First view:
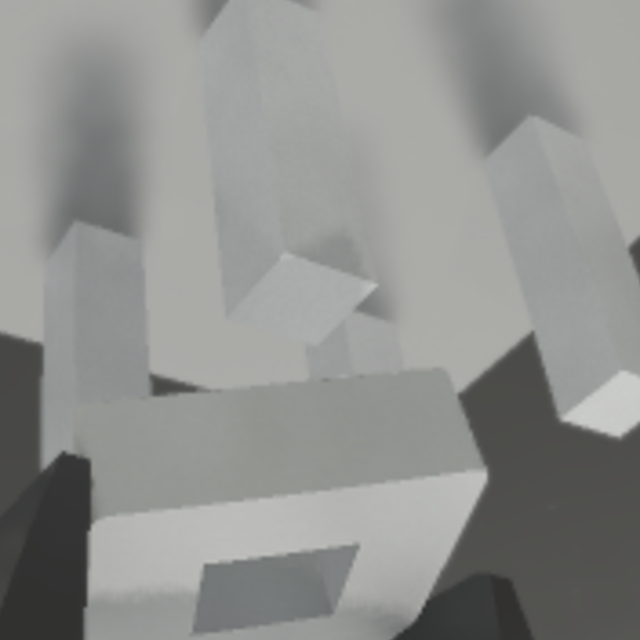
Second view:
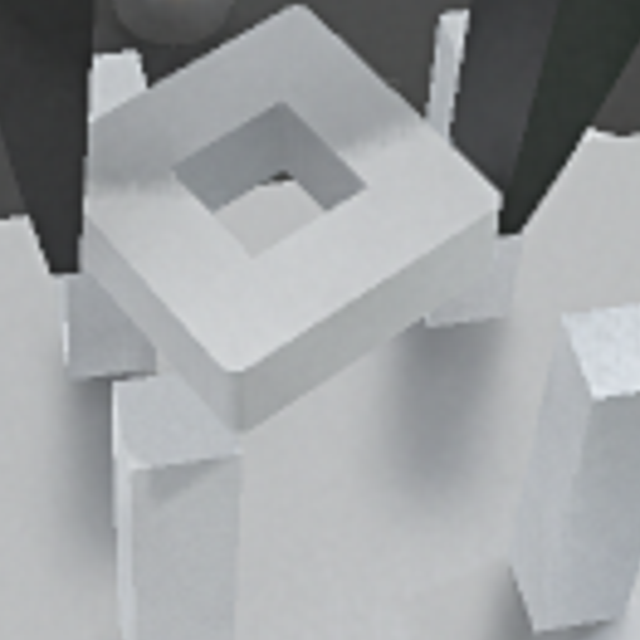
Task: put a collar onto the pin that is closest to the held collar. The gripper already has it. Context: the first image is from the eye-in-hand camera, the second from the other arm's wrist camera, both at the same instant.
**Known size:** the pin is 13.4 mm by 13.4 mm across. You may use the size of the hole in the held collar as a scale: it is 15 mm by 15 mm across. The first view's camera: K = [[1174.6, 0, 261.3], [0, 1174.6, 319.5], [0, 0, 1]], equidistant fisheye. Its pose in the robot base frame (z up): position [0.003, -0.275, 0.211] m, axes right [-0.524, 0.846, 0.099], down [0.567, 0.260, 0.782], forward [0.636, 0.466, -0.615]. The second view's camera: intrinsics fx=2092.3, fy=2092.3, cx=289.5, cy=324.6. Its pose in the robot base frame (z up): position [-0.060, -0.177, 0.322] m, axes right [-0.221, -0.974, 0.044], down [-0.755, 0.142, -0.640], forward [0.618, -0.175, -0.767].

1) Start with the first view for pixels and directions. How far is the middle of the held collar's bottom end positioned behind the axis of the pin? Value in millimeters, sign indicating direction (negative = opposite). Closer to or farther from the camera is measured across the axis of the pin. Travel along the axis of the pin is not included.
-6.1

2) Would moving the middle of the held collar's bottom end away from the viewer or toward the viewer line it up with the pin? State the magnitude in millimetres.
Away, 6.1 mm

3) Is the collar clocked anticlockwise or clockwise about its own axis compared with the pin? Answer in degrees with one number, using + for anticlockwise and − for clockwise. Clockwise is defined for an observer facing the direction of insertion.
24

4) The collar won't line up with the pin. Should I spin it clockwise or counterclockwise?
Spin it 24° clockwise.

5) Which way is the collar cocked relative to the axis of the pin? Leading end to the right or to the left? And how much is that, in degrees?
Left, 7°

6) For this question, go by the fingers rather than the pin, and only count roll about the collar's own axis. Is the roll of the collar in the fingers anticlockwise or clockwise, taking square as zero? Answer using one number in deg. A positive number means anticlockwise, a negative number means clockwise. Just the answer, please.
25

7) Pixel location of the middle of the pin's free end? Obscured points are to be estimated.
(301, 301)

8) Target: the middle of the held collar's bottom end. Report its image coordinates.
(247, 489)

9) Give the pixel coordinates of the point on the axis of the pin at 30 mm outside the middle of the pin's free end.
(335, 521)

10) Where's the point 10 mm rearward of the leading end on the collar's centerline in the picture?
(268, 574)

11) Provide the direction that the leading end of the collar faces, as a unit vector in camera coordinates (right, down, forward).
[-0.22, -0.75, 0.62]

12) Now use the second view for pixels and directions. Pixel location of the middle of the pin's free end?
(175, 417)

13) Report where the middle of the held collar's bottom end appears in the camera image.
(271, 245)

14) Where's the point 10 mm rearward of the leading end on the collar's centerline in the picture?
(268, 189)

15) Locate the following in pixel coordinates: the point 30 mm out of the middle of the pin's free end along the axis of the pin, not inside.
(176, 249)

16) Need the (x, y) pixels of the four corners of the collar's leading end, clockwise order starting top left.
(46, 223), (301, 71), (500, 267), (236, 441)

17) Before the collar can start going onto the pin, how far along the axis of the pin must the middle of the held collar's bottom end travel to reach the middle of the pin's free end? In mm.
28.2 mm

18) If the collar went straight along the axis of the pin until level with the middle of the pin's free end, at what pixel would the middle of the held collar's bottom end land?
(262, 402)

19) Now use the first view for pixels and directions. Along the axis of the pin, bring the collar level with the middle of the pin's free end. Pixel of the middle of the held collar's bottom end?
(224, 278)
